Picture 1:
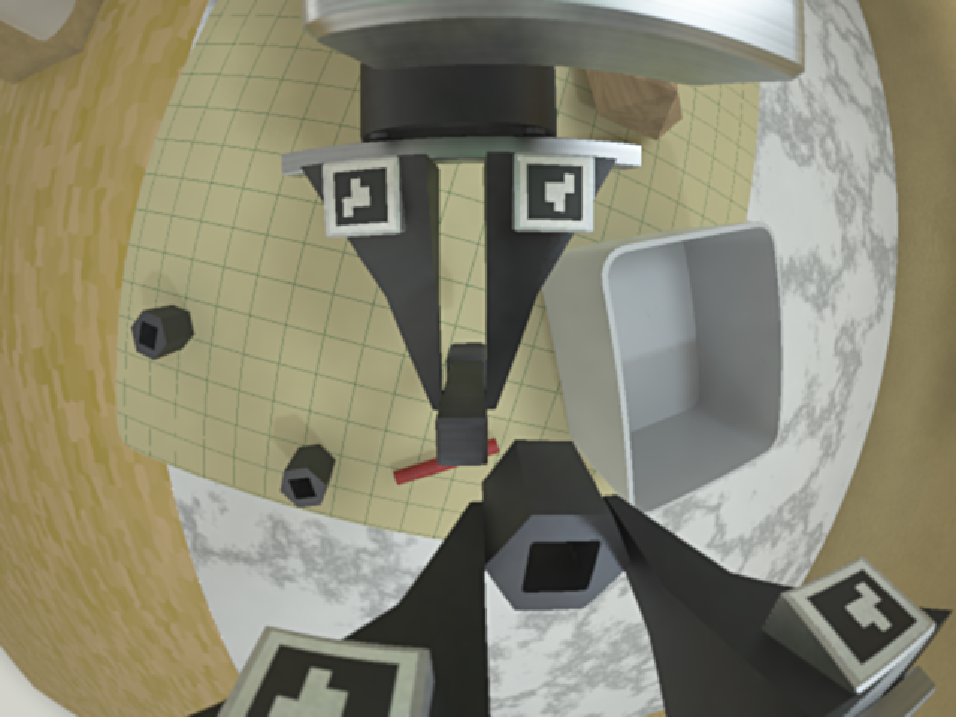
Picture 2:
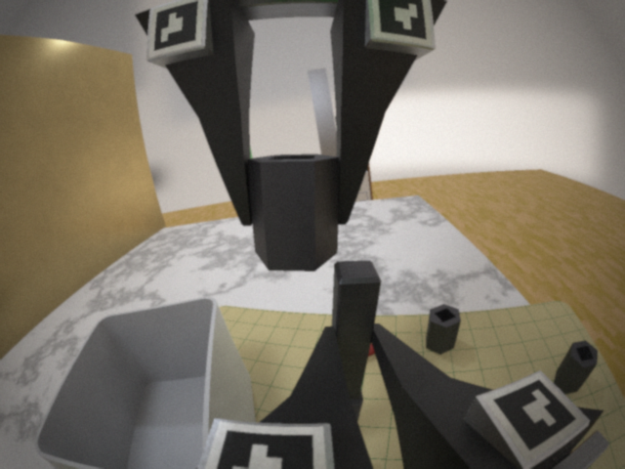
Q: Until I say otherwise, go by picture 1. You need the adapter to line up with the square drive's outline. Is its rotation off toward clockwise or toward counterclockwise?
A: It's off toward clockwise.
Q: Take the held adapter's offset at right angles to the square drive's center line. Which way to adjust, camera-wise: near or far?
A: Near.
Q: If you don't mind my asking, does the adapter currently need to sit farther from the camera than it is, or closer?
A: closer
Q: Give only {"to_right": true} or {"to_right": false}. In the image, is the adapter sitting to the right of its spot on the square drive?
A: {"to_right": true}
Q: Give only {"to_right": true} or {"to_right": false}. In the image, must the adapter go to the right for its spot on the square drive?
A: {"to_right": false}
